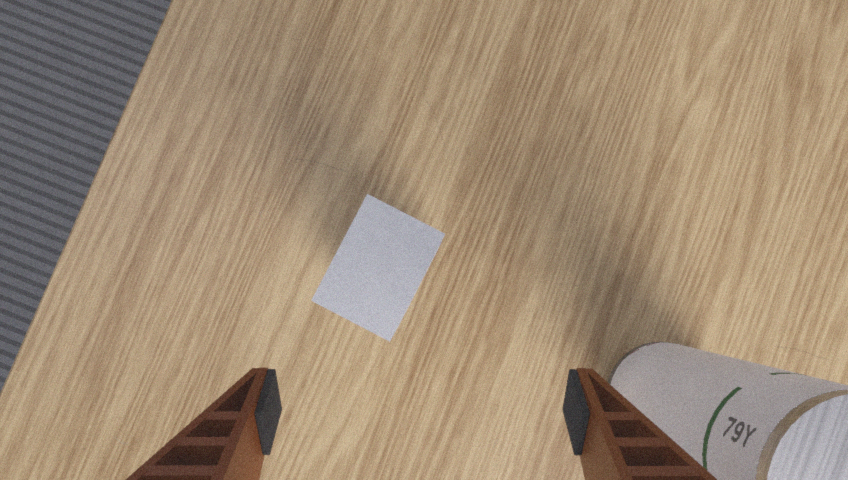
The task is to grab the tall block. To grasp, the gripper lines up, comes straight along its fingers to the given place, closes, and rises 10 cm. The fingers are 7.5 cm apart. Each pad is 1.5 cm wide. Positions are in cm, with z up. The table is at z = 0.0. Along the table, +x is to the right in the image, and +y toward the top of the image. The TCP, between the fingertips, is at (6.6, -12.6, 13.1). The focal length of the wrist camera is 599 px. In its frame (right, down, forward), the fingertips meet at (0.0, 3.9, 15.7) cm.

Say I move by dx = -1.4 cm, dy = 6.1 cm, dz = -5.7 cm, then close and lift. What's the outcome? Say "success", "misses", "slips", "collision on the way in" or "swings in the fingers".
success

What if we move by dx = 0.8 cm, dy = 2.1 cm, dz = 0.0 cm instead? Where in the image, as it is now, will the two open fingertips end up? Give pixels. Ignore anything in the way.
(312, 308) and (595, 308)

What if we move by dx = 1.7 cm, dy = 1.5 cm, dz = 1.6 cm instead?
(338, 335) and (652, 336)

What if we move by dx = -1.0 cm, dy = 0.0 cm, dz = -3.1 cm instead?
(271, 371) and (510, 371)

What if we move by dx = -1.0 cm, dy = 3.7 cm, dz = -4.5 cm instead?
(282, 254) and (502, 255)
